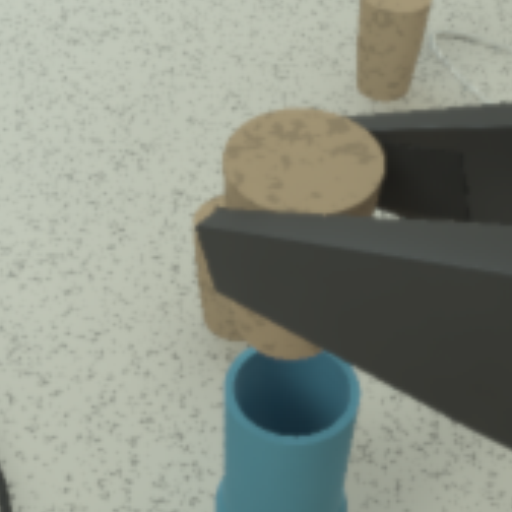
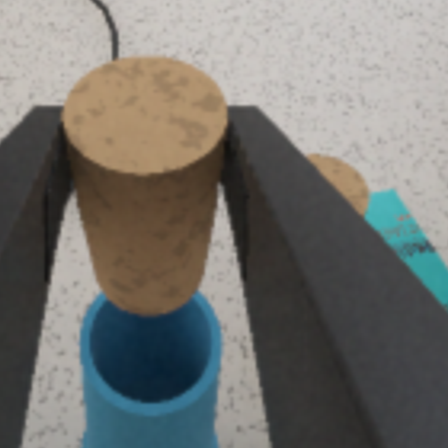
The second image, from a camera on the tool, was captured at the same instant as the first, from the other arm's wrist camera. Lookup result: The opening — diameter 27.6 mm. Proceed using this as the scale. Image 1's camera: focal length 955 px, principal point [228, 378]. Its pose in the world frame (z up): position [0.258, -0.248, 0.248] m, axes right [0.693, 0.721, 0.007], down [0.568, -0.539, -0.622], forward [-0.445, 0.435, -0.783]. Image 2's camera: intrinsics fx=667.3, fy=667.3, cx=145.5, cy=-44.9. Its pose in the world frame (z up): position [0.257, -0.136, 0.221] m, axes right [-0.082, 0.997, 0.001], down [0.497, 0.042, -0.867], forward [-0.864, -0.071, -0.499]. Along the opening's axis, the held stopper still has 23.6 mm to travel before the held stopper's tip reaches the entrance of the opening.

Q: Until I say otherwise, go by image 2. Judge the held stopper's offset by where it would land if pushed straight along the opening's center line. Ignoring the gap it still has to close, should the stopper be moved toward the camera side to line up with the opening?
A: Yes
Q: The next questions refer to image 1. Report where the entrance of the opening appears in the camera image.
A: [292, 388]
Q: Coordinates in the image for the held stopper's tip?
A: [289, 316]
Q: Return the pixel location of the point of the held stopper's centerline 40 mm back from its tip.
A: [302, 173]
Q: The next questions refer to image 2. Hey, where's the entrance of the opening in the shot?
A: [150, 337]
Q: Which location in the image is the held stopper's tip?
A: [149, 260]
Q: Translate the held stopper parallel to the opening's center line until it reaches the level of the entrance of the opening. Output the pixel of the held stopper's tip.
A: [149, 327]
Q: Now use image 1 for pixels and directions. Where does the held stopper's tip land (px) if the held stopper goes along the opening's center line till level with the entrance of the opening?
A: [283, 384]
